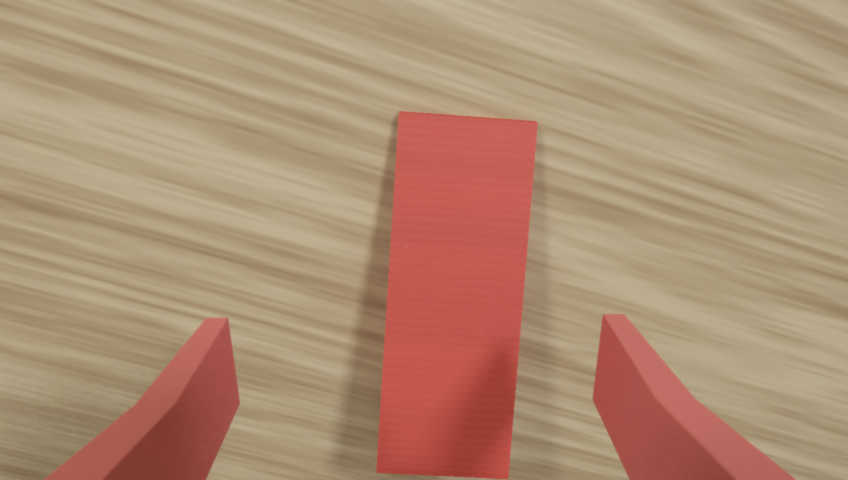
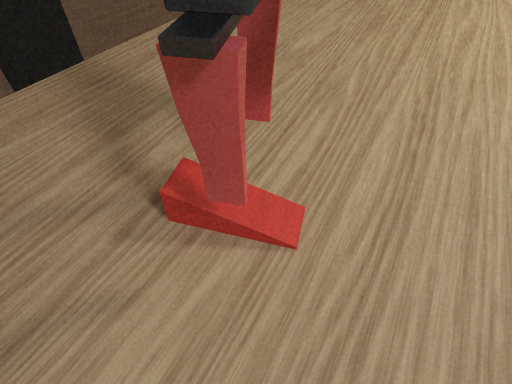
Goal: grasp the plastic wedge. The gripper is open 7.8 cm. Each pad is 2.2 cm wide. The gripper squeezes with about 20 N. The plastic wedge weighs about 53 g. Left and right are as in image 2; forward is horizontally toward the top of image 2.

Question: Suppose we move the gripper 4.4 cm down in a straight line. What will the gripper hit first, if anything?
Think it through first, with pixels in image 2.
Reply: Path of the gripper's tip: (243, 153) to (245, 199)
Height above the table: 5.0 cm to 0.7 cm
Nothing is in the way.
Answer: Nothing
